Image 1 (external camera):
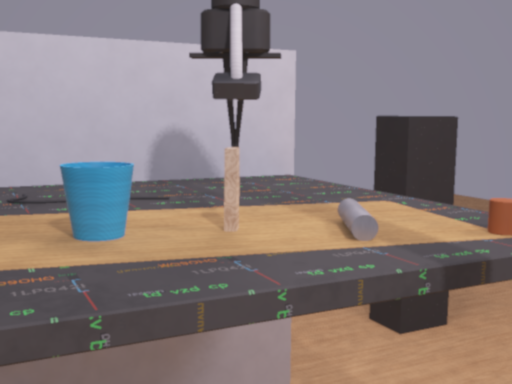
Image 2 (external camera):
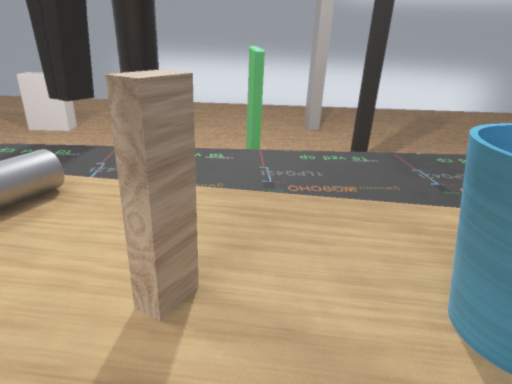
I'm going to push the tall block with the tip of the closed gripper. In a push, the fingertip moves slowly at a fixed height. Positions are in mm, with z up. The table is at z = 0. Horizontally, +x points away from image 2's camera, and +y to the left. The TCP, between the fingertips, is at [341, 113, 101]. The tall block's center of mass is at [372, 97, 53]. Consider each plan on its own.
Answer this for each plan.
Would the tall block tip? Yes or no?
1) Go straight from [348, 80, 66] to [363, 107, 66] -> Yes
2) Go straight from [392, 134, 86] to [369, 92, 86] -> Yes
